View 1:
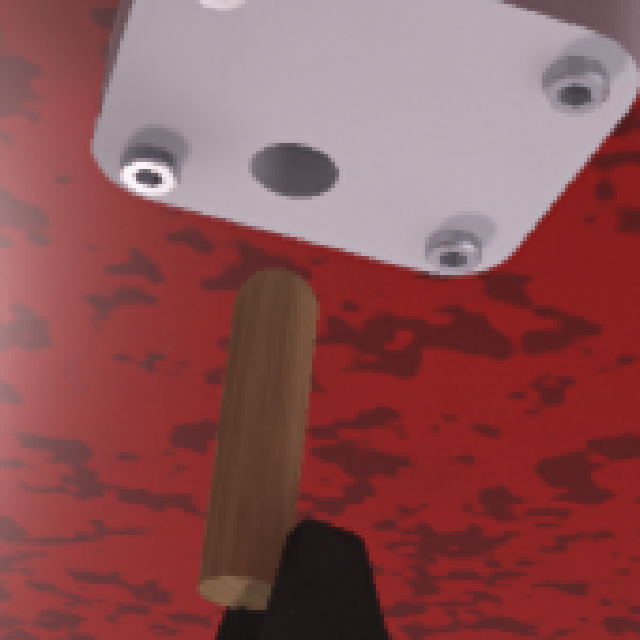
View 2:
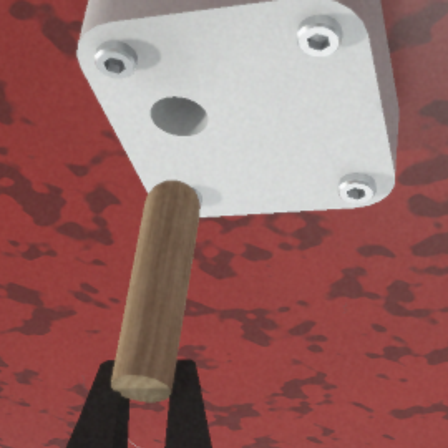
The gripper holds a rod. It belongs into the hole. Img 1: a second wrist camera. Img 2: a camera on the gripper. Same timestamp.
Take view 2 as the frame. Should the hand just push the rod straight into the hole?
Not yet. Move the rod 1.2 mm left and 1.1 mm away from the camera. Then push it straight in.
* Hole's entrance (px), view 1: (294, 171)
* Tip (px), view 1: (279, 275)
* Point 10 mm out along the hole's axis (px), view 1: (283, 266)
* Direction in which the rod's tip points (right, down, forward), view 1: [0.08, -0.93, 0.35]
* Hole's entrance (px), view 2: (179, 116)
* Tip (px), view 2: (176, 185)
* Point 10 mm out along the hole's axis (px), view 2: (168, 177)
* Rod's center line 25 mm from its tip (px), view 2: (146, 356)
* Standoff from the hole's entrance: 12.0 mm
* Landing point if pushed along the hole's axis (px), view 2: (189, 113)
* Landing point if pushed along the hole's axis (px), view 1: (293, 159)
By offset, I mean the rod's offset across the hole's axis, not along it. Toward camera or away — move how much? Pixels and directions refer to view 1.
1.7 mm away from the camera.
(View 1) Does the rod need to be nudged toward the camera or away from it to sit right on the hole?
Away from it
